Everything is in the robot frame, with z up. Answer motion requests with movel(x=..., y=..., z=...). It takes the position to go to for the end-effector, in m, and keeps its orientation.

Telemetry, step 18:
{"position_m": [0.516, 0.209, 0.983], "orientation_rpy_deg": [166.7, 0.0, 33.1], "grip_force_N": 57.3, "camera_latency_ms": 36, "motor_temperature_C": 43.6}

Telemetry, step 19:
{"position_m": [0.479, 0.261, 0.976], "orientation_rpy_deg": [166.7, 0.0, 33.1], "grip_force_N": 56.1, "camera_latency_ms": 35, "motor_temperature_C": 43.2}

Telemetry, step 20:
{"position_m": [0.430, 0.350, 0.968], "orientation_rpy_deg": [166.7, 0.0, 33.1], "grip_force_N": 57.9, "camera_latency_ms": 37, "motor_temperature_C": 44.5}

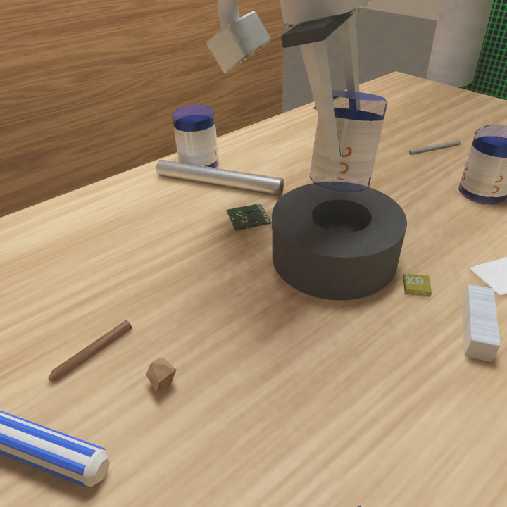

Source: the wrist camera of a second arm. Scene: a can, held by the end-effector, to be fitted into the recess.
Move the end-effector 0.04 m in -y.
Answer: movel(x=0.430, y=0.310, z=0.968)
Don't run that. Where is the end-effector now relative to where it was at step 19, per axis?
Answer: [-0.049, 0.089, -0.008]
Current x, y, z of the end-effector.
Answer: [0.430, 0.350, 0.968]
